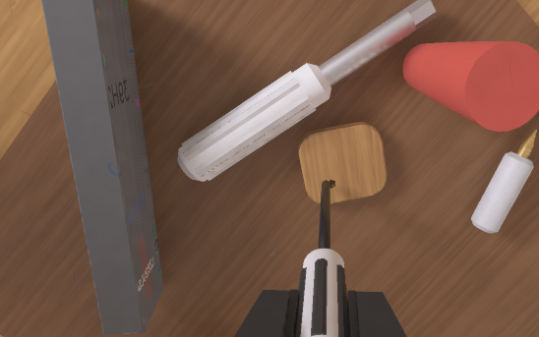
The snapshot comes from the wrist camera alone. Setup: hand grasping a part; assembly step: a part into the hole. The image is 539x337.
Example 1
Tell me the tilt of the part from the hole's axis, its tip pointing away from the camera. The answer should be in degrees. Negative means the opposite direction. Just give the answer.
-1
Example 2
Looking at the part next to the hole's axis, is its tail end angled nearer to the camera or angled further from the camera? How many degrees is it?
Further, 1 deg
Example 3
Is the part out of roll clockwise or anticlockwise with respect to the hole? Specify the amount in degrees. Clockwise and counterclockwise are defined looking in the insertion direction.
Hard to tell from this view: probably between 22 deg clockwise and 6 deg anticlockwise. I'd look again from closer, or from another side.
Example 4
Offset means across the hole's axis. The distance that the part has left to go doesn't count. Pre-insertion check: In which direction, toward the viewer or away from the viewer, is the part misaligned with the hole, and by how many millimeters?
Toward the viewer, 2.6 mm
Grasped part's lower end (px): (325, 183)
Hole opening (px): (331, 184)
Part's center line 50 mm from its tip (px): (324, 237)
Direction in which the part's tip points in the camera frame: [-0.04, -0.41, 0.91]
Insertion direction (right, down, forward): [-0.15, -0.35, 0.92]
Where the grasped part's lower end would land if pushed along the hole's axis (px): (324, 180)
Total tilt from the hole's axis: 7 deg
